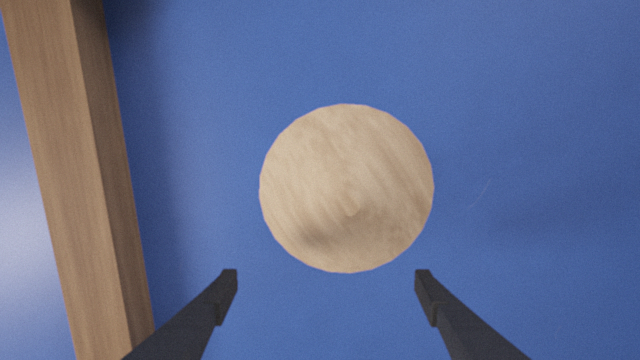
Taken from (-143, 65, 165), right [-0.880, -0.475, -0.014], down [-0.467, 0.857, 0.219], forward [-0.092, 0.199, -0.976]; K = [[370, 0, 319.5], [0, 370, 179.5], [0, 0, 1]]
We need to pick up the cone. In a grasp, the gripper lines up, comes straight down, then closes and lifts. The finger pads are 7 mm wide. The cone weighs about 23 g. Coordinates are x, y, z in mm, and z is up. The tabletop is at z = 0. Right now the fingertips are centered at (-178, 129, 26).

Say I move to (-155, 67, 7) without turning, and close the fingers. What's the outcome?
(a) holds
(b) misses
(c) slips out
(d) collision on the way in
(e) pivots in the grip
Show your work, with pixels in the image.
Open fingertips: (261, 115) and (433, 114)
Their height above the table: 7 mm
Way in: clear.
Between the pads: nothing. They close 3 mm short of it.
Answer: b
